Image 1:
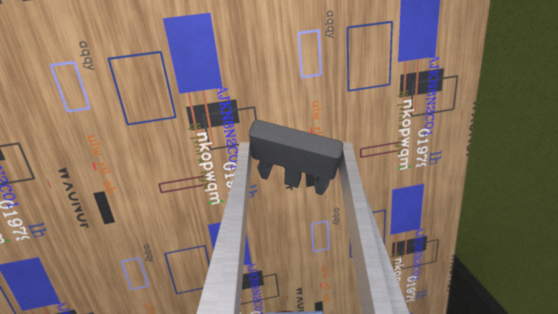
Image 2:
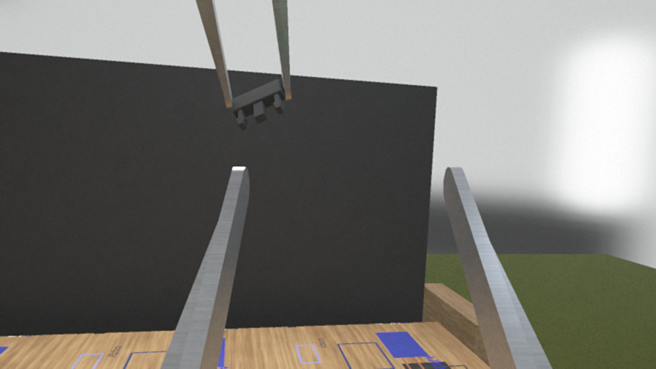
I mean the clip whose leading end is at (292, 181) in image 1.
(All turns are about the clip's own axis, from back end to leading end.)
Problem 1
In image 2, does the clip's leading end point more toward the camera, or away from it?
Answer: Toward

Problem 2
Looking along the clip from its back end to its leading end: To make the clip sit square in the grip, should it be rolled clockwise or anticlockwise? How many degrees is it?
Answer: Anticlockwise, 17°

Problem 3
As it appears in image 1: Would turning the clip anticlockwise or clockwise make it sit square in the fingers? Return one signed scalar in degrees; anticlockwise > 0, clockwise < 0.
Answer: 17

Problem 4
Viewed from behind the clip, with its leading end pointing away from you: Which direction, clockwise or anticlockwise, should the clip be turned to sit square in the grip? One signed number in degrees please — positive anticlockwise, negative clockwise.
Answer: 17

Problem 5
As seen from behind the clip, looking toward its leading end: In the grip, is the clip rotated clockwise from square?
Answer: Yes
